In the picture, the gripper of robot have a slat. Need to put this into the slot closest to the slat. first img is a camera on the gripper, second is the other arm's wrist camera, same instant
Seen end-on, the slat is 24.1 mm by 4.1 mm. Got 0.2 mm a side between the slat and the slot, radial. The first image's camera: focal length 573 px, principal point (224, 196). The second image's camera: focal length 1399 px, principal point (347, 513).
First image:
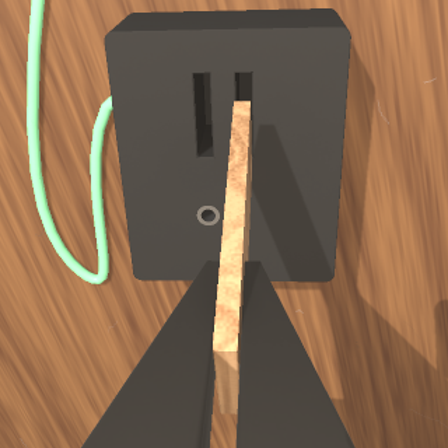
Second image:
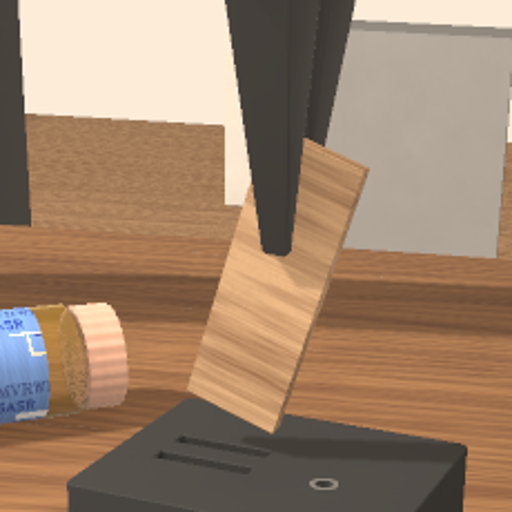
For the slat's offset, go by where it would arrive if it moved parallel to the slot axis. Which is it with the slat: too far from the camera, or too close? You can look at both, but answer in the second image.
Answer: Too close to the camera, 1 mm.
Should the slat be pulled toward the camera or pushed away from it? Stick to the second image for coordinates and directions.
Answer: pushed
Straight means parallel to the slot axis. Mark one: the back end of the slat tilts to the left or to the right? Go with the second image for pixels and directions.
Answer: right
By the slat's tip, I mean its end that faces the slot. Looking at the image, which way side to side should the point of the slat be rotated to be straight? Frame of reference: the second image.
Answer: Right
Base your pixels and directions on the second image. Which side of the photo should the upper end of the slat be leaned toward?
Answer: The left.
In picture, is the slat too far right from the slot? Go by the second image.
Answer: Yes
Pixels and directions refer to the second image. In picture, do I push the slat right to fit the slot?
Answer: No
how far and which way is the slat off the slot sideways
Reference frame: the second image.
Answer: 2 mm right
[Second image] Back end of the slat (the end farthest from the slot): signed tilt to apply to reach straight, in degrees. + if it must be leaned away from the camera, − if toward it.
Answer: 9°
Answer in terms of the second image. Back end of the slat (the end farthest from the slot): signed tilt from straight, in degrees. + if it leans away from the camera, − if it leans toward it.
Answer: -9°
